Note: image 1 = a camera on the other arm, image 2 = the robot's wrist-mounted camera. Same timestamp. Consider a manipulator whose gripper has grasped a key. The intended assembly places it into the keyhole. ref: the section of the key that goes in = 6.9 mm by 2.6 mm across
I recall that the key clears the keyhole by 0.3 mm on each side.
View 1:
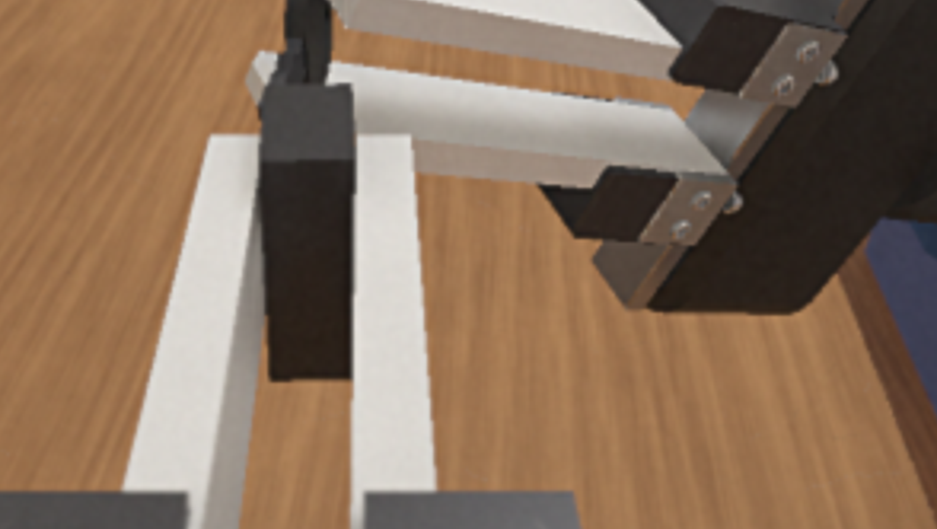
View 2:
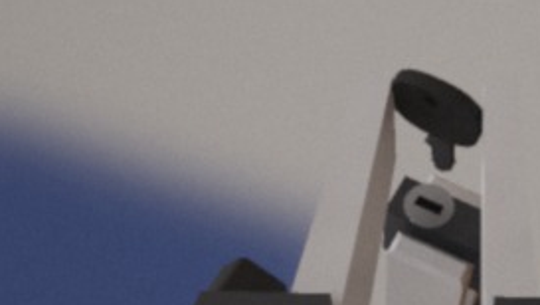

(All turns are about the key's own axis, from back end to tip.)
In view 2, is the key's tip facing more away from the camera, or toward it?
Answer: Away
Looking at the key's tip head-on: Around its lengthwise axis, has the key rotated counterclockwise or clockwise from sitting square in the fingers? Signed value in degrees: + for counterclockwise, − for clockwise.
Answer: 26
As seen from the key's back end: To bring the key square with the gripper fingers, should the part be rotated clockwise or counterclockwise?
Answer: Counterclockwise
